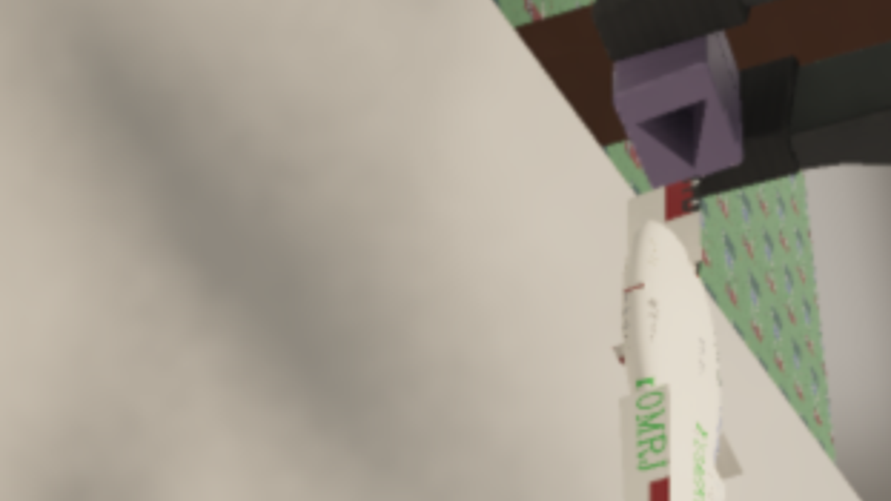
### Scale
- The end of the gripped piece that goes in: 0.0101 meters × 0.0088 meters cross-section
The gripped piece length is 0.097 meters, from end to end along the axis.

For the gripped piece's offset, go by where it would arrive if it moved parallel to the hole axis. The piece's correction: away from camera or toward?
Away from the camera.
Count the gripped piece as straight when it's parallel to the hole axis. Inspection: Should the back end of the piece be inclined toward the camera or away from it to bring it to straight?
The back end should be inclined 3.3° toward the camera.
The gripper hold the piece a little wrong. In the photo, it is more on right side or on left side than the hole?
Left side
